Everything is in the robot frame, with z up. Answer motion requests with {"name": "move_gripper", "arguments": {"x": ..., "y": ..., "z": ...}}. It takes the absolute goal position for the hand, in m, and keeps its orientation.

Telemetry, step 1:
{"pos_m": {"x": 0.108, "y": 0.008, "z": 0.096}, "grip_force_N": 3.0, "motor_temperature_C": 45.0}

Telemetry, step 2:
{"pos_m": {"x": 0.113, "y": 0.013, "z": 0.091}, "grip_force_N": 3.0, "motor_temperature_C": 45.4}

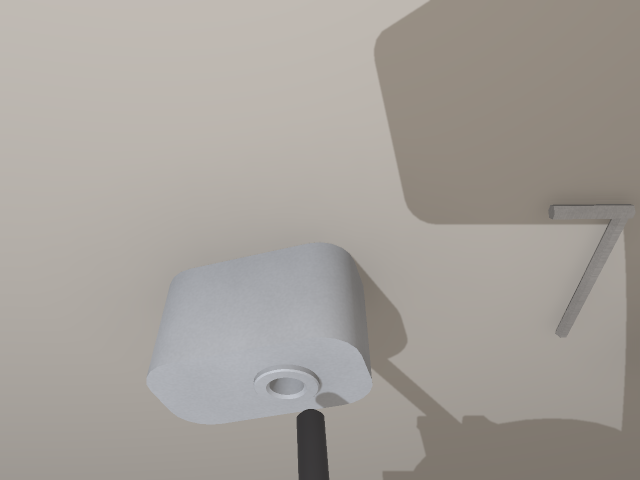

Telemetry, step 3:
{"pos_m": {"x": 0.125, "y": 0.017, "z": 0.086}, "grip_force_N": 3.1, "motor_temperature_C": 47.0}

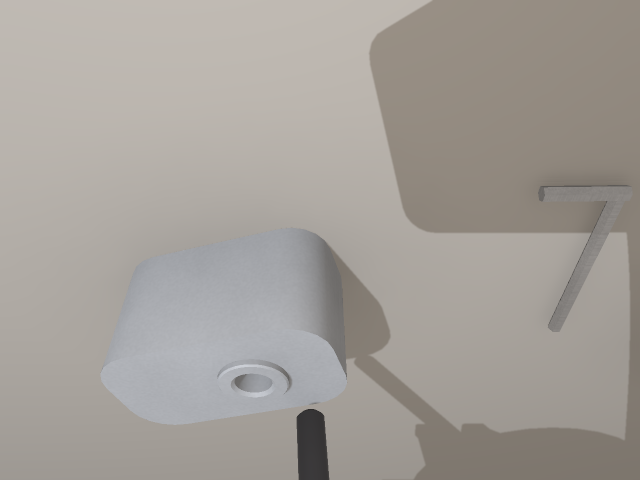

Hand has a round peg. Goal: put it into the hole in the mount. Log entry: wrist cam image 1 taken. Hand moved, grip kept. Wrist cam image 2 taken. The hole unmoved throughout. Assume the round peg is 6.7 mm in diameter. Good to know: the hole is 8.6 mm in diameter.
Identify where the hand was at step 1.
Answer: {"x": 0.108, "y": 0.008, "z": 0.096}
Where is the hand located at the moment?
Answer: {"x": 0.125, "y": 0.017, "z": 0.086}
